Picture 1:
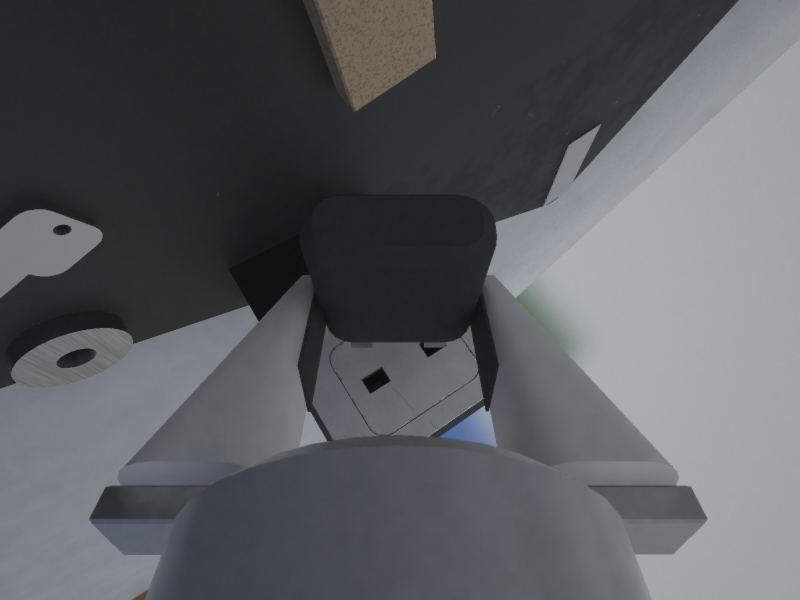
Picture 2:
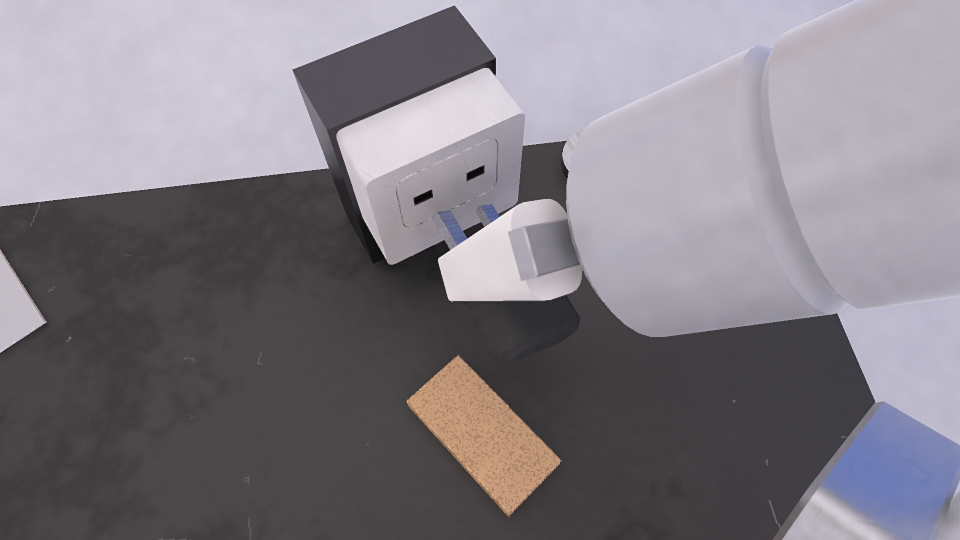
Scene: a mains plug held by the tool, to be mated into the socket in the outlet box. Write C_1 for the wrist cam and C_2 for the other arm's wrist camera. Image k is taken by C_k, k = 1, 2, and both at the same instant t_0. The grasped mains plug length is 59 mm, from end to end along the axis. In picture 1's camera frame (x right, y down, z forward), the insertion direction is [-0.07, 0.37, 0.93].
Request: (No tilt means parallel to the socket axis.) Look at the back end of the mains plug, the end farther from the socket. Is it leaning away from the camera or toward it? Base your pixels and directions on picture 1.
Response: Away
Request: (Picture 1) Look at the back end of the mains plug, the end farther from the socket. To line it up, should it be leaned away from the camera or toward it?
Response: Toward it
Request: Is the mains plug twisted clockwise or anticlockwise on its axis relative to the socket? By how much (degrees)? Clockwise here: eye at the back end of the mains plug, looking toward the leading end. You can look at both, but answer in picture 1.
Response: Clockwise, 33°
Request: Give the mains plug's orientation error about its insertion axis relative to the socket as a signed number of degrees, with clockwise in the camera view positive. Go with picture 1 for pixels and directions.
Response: 33°
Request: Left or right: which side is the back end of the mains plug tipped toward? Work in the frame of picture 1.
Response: Left
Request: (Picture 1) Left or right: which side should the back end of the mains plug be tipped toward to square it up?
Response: Right
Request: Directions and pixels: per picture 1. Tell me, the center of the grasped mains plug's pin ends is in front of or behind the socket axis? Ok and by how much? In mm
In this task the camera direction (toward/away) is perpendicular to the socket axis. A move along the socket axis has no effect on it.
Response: Behind, 3 mm
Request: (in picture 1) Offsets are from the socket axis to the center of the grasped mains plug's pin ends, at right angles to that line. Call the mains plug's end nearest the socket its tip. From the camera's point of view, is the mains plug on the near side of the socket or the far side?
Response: The far side.
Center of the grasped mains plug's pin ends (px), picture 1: (398, 342)
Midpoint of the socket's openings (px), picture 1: (405, 362)
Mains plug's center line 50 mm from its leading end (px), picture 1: (398, 247)
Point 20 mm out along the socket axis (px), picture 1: (410, 344)
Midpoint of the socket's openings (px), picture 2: (449, 185)
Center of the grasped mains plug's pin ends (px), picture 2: (462, 210)
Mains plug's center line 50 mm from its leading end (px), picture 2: (531, 324)
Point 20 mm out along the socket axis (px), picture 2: (476, 225)
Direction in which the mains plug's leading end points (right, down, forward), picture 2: [-0.49, -0.83, 0.28]
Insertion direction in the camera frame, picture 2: [-0.49, -0.78, 0.39]
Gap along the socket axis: 9 mm
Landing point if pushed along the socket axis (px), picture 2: (450, 192)
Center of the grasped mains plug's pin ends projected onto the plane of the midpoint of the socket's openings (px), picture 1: (396, 350)
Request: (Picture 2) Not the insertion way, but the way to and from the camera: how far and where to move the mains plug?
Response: 5 mm closer to the camera
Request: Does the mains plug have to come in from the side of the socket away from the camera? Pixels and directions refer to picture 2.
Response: Yes
